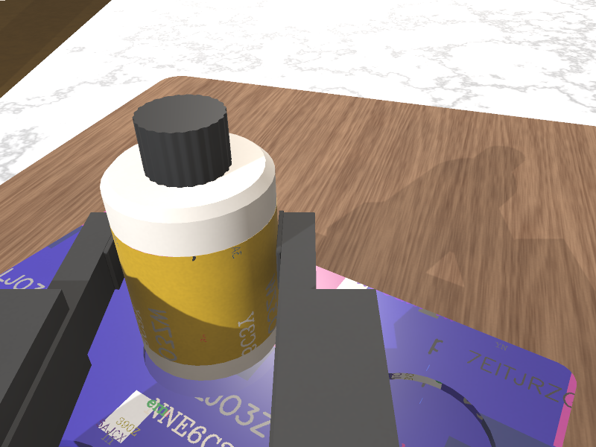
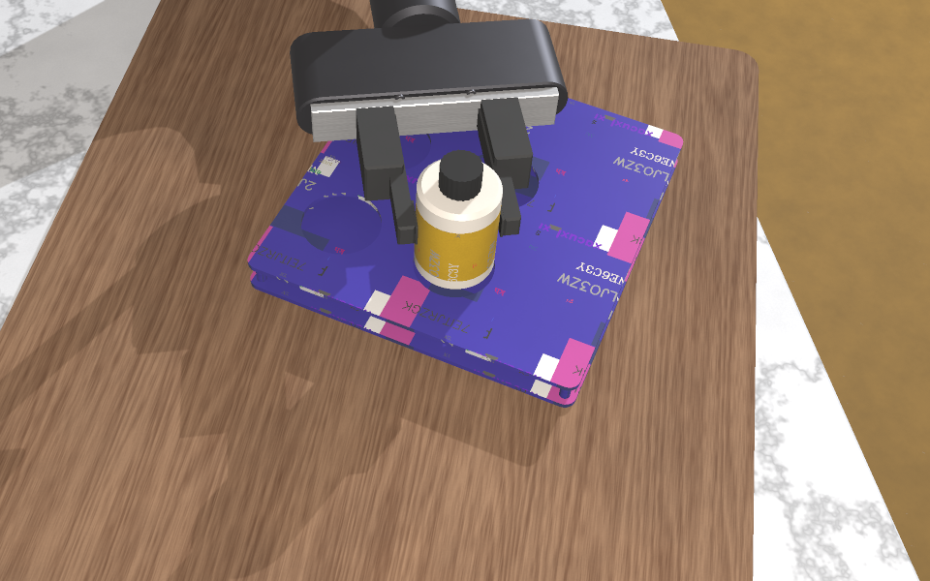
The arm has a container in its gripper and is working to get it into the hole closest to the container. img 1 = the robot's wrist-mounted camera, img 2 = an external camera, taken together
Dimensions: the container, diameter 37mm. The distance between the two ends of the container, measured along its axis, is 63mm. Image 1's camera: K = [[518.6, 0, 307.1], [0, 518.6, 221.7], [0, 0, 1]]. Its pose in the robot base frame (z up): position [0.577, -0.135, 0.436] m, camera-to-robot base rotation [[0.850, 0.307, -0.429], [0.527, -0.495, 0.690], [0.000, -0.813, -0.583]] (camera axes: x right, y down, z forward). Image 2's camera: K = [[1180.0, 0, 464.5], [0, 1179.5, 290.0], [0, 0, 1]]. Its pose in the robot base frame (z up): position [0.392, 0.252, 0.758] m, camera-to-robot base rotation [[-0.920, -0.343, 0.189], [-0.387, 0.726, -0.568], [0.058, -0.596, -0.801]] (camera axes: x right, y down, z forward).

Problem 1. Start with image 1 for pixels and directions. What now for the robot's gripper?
It's lined up and straight, so push it straight in.
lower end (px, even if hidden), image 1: [214, 328]
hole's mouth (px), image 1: [214, 338]
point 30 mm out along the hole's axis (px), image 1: [201, 254]
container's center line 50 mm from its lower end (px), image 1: [189, 168]
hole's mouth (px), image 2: [454, 264]
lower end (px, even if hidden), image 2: [453, 259]
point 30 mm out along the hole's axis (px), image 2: [457, 222]
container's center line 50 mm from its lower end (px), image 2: [459, 186]
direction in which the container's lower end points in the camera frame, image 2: [-0.06, 0.60, 0.79]
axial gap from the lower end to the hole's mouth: 3.8 mm
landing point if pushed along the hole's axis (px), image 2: [453, 264]
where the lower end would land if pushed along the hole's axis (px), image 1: [215, 337]

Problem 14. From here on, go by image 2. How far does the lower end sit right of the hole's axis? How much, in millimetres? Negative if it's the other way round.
-0.2
